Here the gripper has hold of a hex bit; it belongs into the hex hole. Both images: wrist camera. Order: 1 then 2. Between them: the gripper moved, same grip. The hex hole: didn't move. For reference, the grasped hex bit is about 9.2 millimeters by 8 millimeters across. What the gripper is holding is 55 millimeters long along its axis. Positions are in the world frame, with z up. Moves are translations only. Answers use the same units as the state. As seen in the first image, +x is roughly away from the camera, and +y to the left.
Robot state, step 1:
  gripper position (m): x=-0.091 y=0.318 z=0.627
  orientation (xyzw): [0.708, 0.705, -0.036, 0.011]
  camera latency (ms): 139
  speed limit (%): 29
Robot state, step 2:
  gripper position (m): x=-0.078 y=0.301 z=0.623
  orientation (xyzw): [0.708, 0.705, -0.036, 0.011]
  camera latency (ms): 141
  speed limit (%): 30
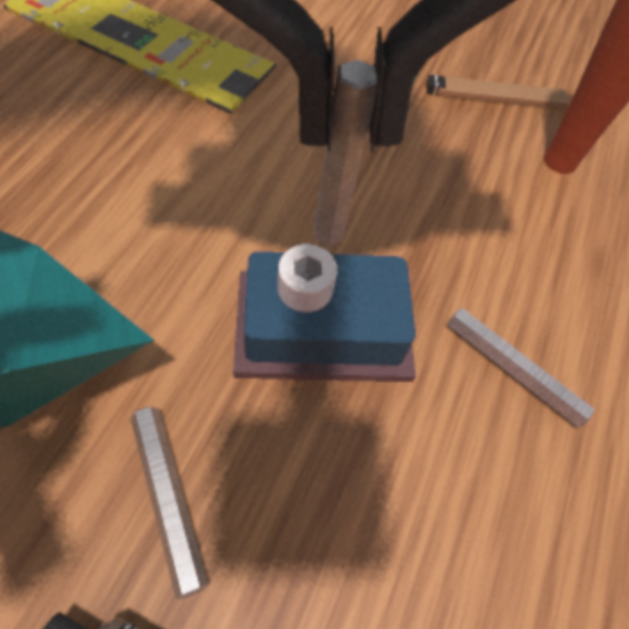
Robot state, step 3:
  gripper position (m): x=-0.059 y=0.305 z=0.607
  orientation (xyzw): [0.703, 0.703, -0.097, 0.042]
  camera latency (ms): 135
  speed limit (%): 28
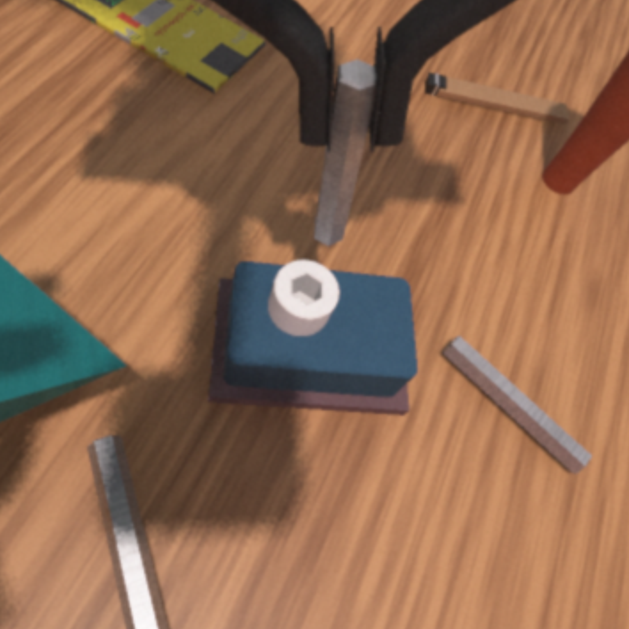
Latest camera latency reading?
135 ms

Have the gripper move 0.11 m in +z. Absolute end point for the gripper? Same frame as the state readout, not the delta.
x=-0.059 y=0.305 z=0.717

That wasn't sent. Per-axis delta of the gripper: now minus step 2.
x=0.019 y=0.004 z=-0.016
